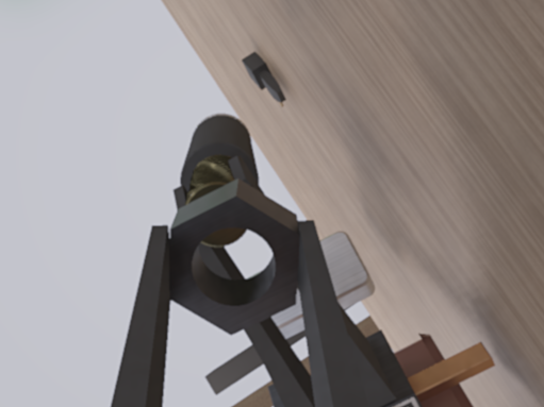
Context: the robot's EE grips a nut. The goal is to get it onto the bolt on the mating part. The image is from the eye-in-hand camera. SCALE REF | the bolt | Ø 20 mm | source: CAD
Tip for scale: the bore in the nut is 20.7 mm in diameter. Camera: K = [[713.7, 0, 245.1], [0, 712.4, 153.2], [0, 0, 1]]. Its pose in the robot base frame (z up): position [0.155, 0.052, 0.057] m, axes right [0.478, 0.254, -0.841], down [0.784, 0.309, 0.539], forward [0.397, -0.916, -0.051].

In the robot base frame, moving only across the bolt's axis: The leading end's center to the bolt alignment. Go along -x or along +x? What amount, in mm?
-x, 6.8 mm
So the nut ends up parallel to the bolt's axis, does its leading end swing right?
No
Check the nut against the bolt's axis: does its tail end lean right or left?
Left
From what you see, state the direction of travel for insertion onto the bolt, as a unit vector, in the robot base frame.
[0.24, -0.96, -0.12]
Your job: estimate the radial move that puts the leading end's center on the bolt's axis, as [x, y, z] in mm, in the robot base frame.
[-6.8, -1.9, 1.5]
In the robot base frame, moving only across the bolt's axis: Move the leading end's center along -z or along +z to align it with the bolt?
+z
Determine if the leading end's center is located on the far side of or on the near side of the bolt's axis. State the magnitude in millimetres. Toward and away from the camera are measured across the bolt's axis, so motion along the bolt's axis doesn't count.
Far side, 5.2 mm
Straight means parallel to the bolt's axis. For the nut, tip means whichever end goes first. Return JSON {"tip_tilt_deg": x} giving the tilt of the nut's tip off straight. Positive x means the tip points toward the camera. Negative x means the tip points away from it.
{"tip_tilt_deg": 2.6}
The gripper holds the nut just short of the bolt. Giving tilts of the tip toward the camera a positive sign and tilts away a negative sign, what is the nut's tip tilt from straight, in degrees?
+2.6°
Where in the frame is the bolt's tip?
(217, 215)
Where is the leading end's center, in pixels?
(236, 244)
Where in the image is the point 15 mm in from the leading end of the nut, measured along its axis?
(233, 264)
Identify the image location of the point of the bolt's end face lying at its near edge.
(217, 184)
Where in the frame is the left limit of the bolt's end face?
(186, 215)
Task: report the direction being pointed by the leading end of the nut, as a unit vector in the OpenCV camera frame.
[0.02, -0.22, 0.98]
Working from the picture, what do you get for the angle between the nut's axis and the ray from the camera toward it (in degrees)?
19.9 degrees
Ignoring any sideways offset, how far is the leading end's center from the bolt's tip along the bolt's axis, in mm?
Can't tell exactly when looking along the axis: probably 0 to 19 mm. A look from the side would help.
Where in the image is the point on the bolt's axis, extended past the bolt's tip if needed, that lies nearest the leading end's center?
(217, 225)
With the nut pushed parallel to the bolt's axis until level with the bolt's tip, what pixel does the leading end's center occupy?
(235, 232)
